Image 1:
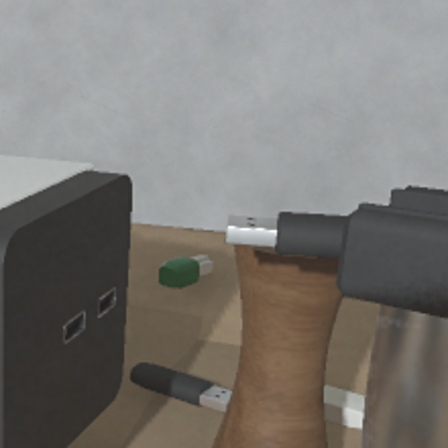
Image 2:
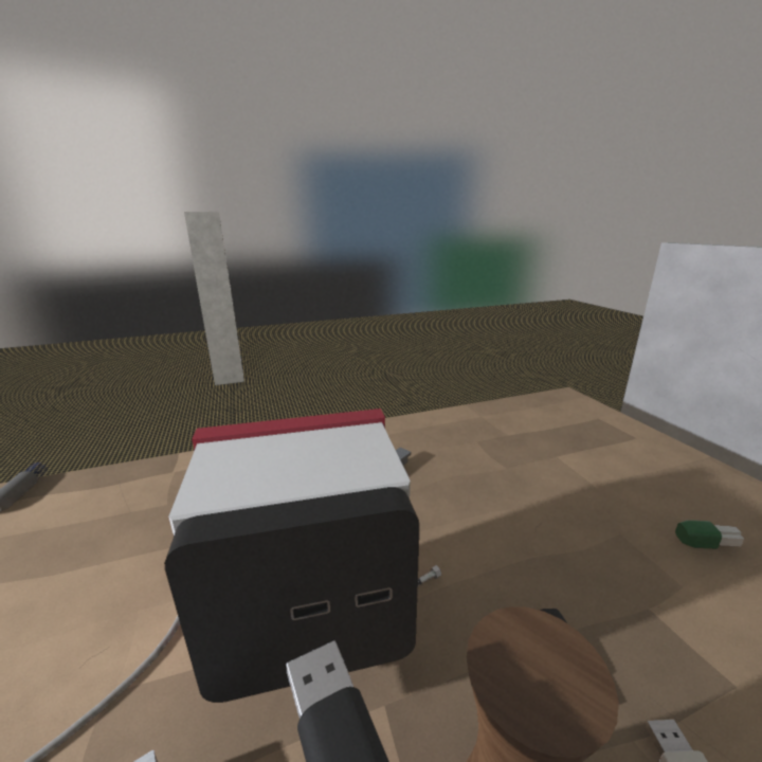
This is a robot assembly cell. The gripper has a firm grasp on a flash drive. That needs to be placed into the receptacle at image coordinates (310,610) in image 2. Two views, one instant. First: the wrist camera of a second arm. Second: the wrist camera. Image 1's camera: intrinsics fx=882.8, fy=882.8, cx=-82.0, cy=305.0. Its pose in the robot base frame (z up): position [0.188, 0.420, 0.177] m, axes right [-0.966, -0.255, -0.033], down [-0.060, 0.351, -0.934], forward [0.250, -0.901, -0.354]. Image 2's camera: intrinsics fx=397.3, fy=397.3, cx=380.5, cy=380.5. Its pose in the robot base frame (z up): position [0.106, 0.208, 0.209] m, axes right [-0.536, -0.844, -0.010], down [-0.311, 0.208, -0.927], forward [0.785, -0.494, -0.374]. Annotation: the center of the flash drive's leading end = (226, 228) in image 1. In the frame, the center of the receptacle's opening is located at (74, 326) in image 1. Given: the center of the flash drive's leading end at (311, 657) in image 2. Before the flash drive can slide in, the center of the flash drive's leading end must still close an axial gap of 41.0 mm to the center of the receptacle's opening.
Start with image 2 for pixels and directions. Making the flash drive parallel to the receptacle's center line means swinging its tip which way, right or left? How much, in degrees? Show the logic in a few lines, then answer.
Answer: Tip at (311, 657)
20 mm back along its center line: (343, 749)
If it were straight, that would be at (318, 759)
The difference has a component of 26.0 px right
At about 5.32 px/mm, that's 26.0 / 5.32 = 4.9 mm
Its tail end leans asin(4.9 / 20) = 14° that way, so its tip points left
So: Right, 14°
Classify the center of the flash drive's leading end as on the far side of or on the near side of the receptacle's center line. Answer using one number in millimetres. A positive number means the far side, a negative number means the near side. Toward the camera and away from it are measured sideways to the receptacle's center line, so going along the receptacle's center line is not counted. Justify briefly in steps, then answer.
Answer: Image 2: tip at (311, 657), receptacle at (310, 610)
Image 1: tip at (226, 228), receptacle at (74, 326)
Let g be the gap along the axis, d the offset away from image 2's camera, and s the offset to the right in image 2
s ≈ -0.6 mm
In image 2 it looks 9.7 mm out along the axis: 0.78 g + 0.63 d = 9.7
In image 1 it looks -32.4 mm across the axis (down is positive): 0.92 d - 0.38 s = -32.4
Solving: g = 41.1 mm, d = -35.5 mm
So: -35.5
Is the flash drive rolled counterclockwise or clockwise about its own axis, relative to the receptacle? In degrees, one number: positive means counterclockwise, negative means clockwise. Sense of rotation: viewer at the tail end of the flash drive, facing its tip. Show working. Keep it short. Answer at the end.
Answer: Across its tip, its midline runs from (286, 668) to (335, 645)
Matched to the receptacle, that would run from (286, 669) to (335, 645)
So it's rolled about 1° clockwise
So: -1
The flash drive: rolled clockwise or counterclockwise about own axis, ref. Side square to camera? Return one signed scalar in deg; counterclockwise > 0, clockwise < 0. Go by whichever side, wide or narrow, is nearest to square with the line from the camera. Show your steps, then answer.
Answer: Across its tip, its midline runs from (286, 668) to (335, 645)
Square to the camera, that would run from (287, 671) to (335, 643)
So it's rolled about 8° clockwise
So: -8
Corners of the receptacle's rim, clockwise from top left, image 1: (65, 325), (83, 312), (83, 327), (65, 341)
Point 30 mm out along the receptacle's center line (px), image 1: (174, 347)
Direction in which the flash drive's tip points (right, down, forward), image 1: [-0.94, -0.10, 0.33]
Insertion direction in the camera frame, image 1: [-0.82, -0.17, 0.54]
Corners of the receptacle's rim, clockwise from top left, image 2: (292, 609), (327, 601), (328, 611), (293, 618)
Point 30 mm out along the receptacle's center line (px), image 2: (316, 699)
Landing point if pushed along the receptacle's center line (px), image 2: (303, 534)
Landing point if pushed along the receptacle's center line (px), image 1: (79, 210)
